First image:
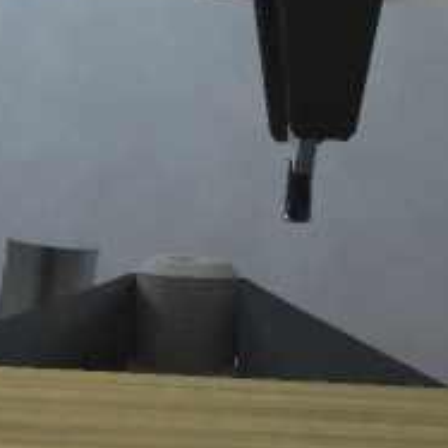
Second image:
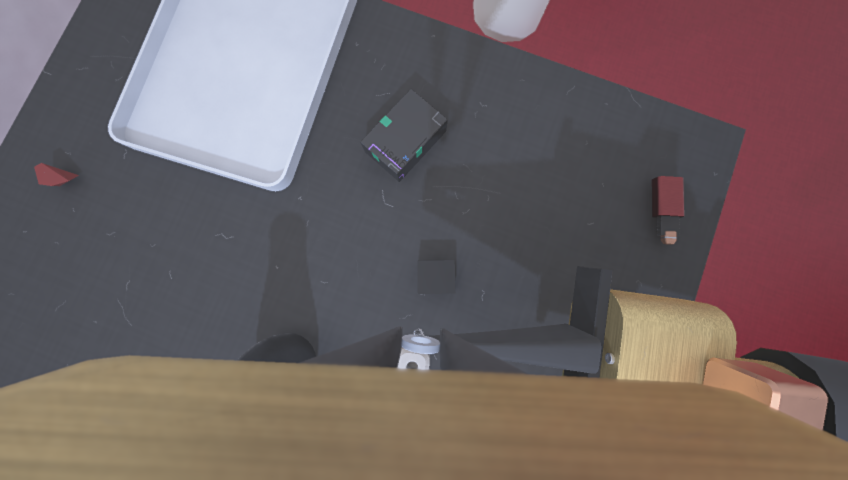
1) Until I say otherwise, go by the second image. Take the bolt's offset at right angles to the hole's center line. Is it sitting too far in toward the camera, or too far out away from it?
Too far in toward the camera
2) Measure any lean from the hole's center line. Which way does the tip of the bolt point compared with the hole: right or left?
Left
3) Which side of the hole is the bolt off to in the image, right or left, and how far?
Right, 0.9 mm
